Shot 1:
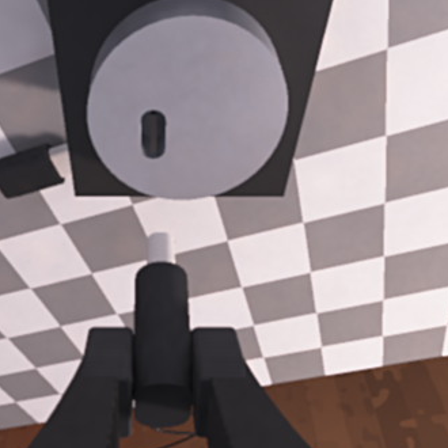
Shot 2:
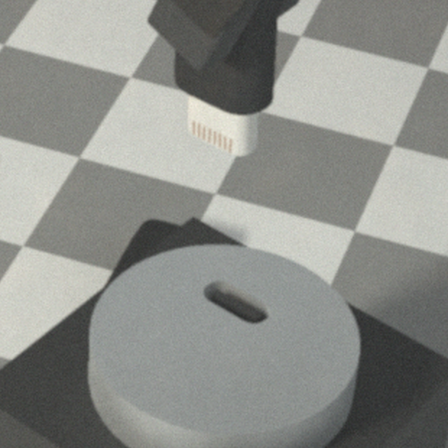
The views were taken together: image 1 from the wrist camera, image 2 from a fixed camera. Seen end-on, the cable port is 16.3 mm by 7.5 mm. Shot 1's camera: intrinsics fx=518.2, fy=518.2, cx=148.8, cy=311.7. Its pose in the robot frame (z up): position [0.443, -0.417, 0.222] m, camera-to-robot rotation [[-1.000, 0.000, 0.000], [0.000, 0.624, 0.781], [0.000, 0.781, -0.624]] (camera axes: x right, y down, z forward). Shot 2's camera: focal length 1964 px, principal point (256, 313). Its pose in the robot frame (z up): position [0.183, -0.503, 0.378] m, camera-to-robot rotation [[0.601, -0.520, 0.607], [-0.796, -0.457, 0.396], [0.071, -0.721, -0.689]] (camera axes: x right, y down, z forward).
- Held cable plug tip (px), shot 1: (160, 252)
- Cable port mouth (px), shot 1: (153, 135)
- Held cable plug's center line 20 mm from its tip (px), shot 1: (161, 315)
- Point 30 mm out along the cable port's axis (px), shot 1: (153, 200)
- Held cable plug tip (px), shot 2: (222, 137)
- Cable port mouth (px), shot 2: (236, 301)
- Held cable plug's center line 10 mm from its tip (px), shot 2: (223, 97)
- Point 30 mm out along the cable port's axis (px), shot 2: (245, 197)
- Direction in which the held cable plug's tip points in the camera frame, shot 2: [-0.04, 0.74, 0.67]
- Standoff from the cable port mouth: 43.6 mm
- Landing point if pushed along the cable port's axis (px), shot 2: (210, 293)
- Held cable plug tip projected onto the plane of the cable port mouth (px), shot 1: (158, 152)
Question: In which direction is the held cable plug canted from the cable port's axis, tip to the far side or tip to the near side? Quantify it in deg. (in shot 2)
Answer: Near side, 1.4°
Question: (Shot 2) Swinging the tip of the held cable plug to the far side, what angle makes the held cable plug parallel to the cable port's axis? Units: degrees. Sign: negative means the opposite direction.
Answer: 1.4
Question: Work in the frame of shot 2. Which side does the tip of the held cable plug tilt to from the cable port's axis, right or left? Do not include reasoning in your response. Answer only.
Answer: Right
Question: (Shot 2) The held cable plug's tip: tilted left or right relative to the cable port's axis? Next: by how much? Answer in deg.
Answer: Right, 2.0°
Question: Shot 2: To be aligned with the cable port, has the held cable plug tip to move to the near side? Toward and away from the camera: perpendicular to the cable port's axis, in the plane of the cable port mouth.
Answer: Yes
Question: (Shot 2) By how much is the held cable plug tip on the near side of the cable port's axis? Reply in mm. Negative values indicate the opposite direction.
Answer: -2.1
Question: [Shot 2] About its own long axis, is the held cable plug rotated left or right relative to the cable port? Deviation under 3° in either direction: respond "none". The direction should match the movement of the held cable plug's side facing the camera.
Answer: none
